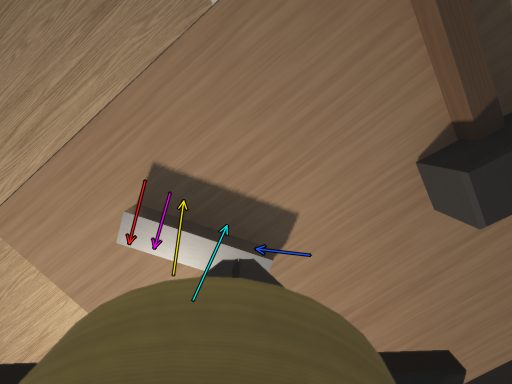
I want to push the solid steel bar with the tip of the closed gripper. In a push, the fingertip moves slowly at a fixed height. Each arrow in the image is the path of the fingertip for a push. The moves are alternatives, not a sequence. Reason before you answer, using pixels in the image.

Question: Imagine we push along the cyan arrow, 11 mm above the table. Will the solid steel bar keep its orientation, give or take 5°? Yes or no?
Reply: Center of mass: (198, 246)
Path: (193, 300) to (226, 225)
Looking along the push, its line passes 17 mm right of the center of mass.
Pushing on the right turns it counterclockwise.
Answer: No

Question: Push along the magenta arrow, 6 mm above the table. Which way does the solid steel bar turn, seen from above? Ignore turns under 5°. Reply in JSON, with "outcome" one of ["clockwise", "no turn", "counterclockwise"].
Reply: Center of mass: (198, 246)
Path: (170, 193) to (154, 247)
Looking along the push, its line passes 42 mm right of the center of mass.
Pushing on the right turns it counterclockwise.
Answer: {"outcome": "counterclockwise"}

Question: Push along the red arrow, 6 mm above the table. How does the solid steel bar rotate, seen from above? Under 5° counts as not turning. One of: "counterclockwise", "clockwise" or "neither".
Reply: Center of mass: (198, 246)
Path: (145, 180) to (129, 243)
Looking along the push, its line passes 68 mm right of the center of mass.
Pushing on the right turns it counterclockwise.
Answer: counterclockwise
